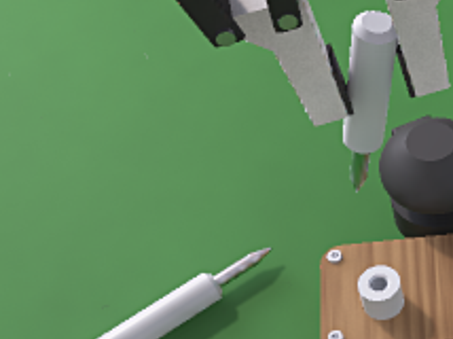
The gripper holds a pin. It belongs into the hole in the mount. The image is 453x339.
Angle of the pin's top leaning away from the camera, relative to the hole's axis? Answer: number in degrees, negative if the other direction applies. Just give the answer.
-4

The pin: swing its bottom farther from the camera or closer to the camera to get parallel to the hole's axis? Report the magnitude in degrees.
4° closer

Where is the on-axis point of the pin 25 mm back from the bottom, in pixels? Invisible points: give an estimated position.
(362, 140)

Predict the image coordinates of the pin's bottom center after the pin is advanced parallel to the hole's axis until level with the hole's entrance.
(380, 289)

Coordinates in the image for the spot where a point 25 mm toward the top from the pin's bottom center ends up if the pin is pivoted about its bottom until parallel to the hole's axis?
(344, 138)

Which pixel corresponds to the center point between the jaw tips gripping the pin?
(378, 92)

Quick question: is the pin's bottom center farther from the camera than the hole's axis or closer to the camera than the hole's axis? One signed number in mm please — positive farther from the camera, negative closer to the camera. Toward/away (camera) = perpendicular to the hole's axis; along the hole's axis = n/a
-2.8

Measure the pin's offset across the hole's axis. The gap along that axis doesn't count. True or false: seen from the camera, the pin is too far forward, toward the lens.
True

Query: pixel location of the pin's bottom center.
(356, 191)

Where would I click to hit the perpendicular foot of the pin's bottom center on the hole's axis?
(355, 183)

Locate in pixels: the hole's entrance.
(378, 283)

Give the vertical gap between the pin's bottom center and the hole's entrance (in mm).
56.5

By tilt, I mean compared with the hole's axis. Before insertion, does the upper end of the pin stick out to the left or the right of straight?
right

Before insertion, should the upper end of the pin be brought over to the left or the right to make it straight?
left
